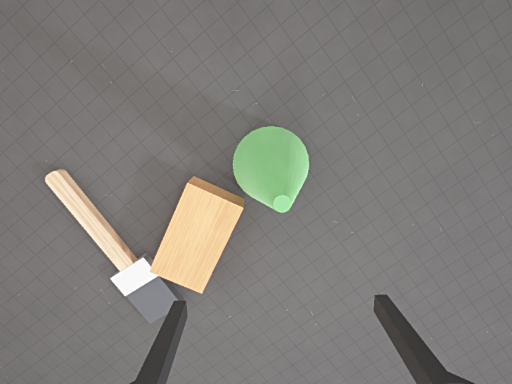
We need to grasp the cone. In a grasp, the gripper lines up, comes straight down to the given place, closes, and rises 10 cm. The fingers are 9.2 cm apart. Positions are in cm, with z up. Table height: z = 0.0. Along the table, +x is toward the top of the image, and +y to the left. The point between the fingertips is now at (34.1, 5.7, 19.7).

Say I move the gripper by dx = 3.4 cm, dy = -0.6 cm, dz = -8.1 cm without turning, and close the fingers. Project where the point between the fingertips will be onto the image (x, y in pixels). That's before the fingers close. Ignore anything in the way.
(280, 195)

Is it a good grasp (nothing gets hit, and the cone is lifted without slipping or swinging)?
Yes.

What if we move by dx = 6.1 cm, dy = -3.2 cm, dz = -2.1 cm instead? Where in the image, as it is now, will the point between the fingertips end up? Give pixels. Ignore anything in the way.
(342, 176)

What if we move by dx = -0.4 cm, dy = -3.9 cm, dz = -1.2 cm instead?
(351, 298)

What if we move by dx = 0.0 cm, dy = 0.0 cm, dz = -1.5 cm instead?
(278, 289)

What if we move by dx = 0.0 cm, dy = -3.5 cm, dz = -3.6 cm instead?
(333, 270)

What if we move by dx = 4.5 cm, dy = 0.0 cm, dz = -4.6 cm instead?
(275, 192)

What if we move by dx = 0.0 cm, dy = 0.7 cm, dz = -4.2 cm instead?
(264, 265)

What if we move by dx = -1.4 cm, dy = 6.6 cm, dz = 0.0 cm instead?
(148, 331)
